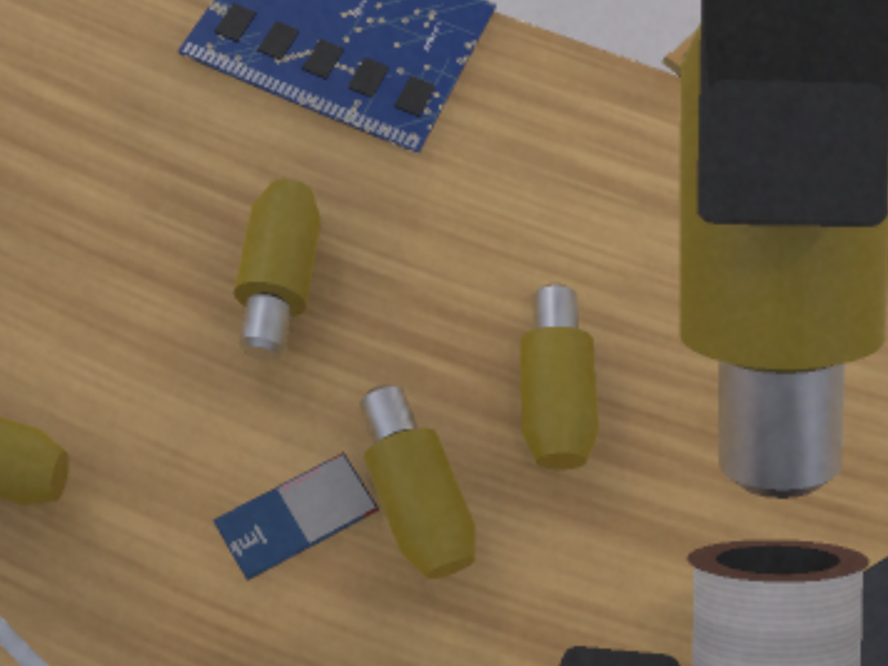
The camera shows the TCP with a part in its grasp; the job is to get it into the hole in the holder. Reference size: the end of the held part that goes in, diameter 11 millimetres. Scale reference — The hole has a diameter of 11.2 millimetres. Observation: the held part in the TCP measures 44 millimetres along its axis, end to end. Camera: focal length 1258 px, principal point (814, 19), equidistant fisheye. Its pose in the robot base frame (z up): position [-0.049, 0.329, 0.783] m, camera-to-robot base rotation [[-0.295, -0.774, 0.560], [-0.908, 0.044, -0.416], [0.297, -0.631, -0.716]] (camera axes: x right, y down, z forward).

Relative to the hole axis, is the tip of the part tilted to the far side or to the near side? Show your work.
If it were straight, the part would be seen about 80° from end-on
It's seen about 65° from end-on
Its back end leans 80 - 65 = 15° to the near side, so its tip points to the far side
Final answer: Far side

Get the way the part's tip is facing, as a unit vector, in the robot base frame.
[-0.72, 0.03, -0.69]

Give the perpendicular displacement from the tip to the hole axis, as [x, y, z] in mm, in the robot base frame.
[0.0, 0.0, 0.0]

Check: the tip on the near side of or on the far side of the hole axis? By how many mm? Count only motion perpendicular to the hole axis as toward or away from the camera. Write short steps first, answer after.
Tip at (779, 480), hole at (778, 559)
Gap along the axis ≈ 7.5 mm
Pushed straight in, it lands at (778, 559)
Its miss has a component of 0.1 px to the far side
Scale that way ≈ 2.57 px/mm
Offset = 0.1 / 2.57 = 0.0 mm
Final answer: 0.0 mm

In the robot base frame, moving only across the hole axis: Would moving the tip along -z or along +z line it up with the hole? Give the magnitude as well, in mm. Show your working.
Move right ≈ 0.0 mm, along [-0.30, -0.92, 0.27]
Move to the far side ≈ 0.0 mm, along [0.41, -0.38, -0.83]
z: 0.0 × 0.27 + 0.0 × -0.83 = 0.0 mm
Final answer: 0.0 mm

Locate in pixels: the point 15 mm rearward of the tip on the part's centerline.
(782, 323)

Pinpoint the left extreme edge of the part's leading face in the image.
(737, 479)

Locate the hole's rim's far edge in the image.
(778, 546)

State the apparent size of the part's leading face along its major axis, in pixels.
85 px

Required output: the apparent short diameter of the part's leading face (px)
35 px

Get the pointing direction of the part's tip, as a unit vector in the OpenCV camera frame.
[-0.02, 1.00, 0.07]

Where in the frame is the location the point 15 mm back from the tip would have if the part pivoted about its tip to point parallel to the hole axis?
(782, 315)
